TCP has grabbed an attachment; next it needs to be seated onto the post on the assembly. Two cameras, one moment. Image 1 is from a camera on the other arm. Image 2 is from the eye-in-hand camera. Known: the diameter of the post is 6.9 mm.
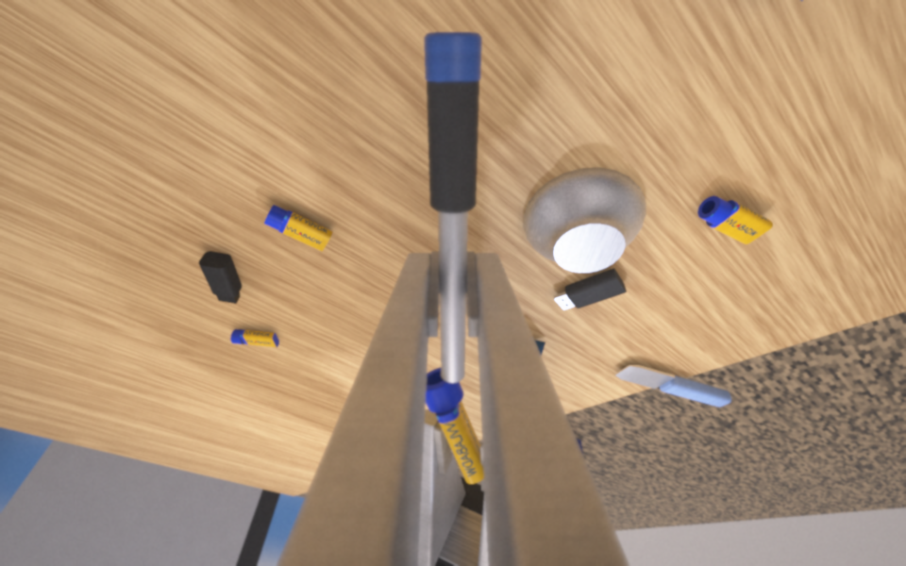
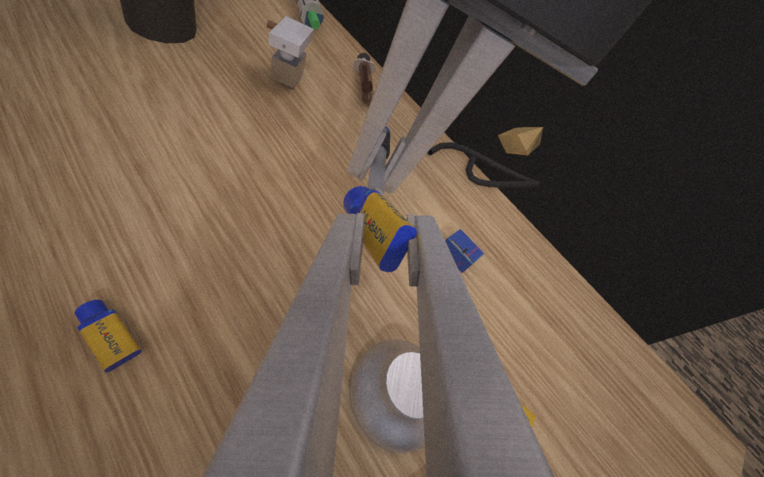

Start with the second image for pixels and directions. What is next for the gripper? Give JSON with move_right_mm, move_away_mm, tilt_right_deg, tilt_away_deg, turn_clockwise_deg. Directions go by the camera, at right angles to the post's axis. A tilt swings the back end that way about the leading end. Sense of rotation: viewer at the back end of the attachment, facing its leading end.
{"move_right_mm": 5.6, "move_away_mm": -1.0, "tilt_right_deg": -23, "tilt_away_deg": 5, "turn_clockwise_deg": 0}
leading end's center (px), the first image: [436, 377]
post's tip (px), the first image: [453, 374]
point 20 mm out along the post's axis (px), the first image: [452, 422]
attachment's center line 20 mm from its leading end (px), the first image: [459, 429]
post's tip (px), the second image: [374, 196]
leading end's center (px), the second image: [358, 201]
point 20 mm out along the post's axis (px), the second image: [372, 223]
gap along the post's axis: 3.8 mm
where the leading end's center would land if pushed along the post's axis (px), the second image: [359, 196]
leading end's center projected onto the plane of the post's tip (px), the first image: [435, 368]
